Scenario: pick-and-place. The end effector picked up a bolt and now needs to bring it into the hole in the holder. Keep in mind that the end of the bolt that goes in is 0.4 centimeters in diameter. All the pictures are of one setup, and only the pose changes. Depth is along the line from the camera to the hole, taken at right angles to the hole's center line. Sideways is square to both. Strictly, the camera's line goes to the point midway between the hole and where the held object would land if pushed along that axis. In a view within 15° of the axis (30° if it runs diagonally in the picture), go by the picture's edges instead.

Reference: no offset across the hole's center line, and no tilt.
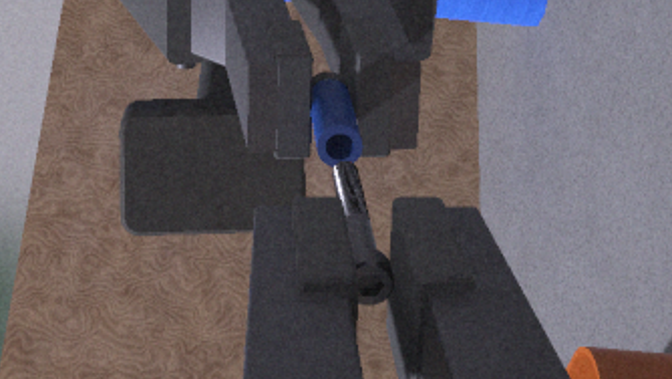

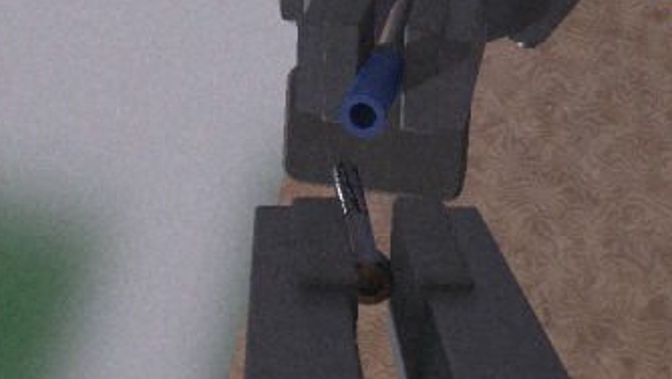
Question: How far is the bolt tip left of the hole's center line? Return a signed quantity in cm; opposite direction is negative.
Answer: -0.14
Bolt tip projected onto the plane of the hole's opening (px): [363, 134]

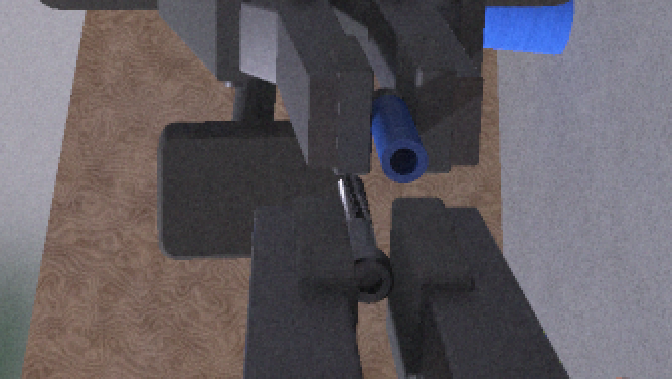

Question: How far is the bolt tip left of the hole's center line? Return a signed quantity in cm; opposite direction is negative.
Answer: +0.89
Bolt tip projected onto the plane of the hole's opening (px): [347, 167]

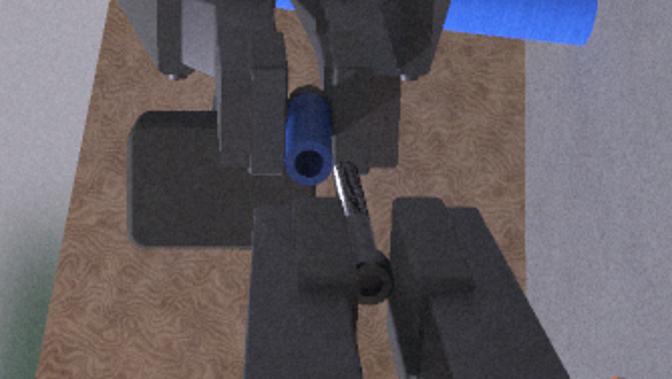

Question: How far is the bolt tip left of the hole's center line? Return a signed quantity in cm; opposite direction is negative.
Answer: -0.54
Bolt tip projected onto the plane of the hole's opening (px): [344, 166]

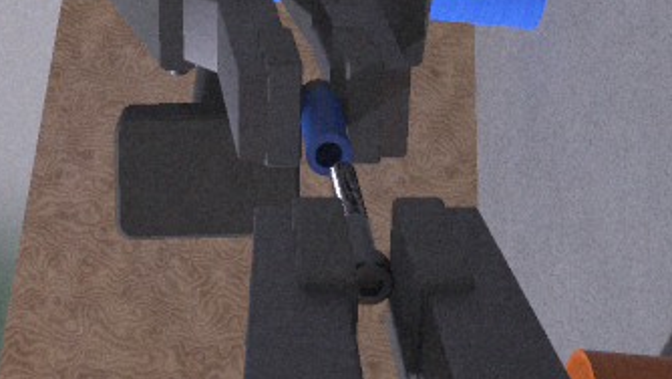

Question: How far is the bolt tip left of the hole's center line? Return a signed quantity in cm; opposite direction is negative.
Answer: -0.15
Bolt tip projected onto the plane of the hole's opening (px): [336, 146]

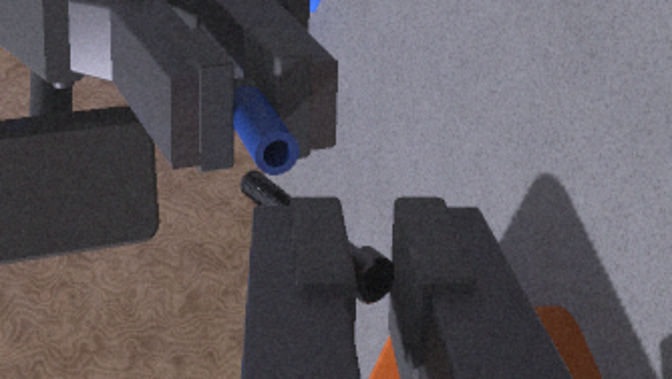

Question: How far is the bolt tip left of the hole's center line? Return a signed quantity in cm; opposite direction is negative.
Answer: +0.66
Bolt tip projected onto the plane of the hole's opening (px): [236, 156]

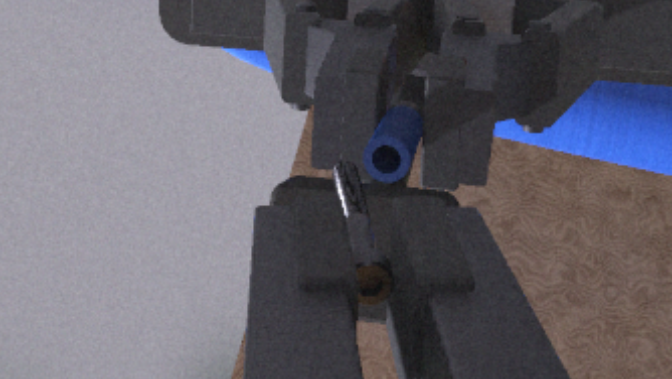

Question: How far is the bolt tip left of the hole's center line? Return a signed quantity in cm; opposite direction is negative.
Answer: +0.45
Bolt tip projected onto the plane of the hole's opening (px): [353, 159]

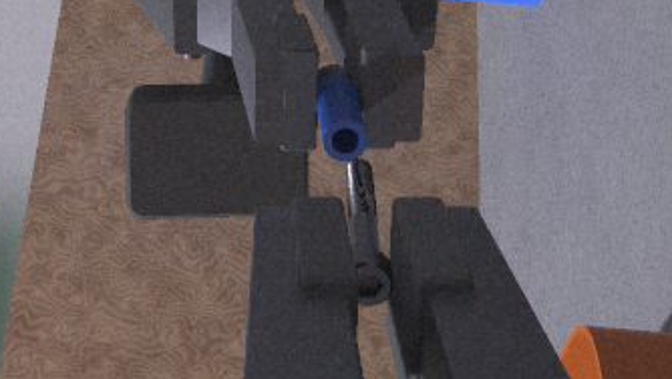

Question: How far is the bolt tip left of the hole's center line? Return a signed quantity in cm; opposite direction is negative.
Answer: -0.11
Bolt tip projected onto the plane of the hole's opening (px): [350, 134]
